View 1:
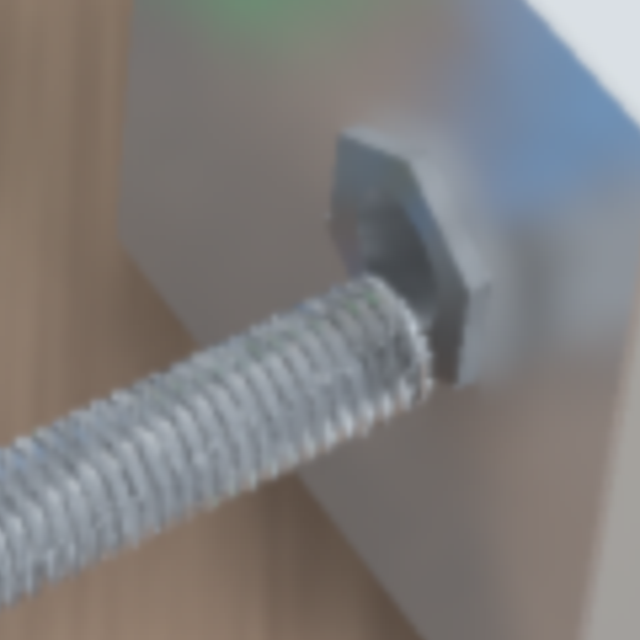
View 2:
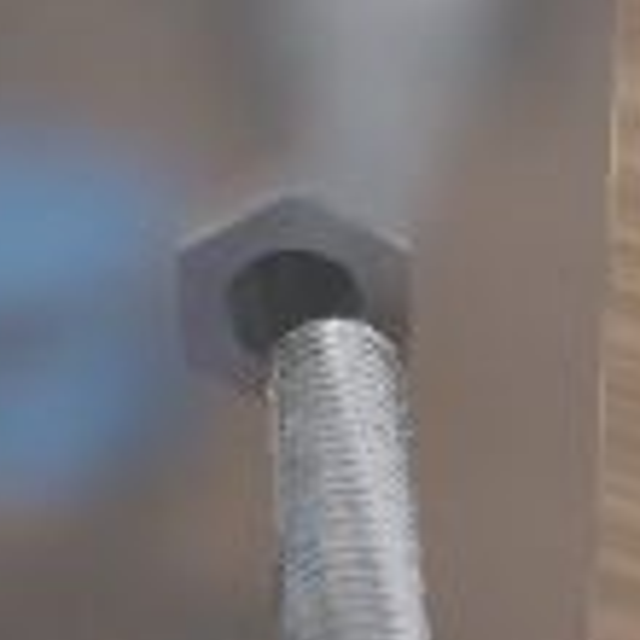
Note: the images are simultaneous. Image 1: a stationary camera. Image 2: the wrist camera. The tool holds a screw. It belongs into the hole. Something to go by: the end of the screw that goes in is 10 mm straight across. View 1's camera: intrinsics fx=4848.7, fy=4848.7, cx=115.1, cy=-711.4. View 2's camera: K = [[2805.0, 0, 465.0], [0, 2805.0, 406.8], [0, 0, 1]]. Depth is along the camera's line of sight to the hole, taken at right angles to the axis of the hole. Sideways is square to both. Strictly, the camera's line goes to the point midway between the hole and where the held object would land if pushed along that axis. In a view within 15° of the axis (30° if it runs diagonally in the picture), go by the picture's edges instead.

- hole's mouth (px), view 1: (397, 259)
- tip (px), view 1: (391, 339)
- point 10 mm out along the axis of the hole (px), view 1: (274, 309)
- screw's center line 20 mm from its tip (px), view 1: (153, 455)
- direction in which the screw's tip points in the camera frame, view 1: [0.83, -0.29, 0.48]
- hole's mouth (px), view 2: (294, 308)
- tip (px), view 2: (334, 371)
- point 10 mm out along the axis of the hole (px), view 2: (289, 383)
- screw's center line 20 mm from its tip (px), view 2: (346, 533)
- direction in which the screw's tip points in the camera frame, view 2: [-0.08, -0.56, 0.83]
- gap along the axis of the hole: 1.9 mm
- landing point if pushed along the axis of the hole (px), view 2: (335, 358)
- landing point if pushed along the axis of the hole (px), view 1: (414, 329)
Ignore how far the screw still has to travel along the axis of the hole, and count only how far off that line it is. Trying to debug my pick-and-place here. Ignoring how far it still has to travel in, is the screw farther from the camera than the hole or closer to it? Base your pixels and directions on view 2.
Farther
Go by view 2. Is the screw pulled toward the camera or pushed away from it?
pushed
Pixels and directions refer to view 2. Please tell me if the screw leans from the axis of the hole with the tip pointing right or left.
left
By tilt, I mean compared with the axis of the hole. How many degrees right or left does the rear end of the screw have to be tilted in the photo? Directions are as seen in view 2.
4° left.
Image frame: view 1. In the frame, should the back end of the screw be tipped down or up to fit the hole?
up
